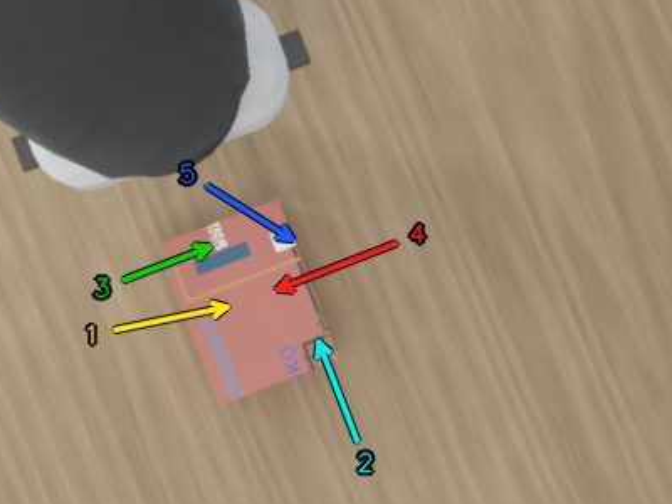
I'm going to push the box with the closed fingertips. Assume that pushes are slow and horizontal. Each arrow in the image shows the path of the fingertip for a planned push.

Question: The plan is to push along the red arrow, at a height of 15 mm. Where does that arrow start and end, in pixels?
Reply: From (395, 243) to (277, 289)

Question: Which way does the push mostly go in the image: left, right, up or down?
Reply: left

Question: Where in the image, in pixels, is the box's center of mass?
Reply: (250, 300)

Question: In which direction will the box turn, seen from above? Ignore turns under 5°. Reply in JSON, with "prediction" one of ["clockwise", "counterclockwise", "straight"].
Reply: {"prediction": "straight"}
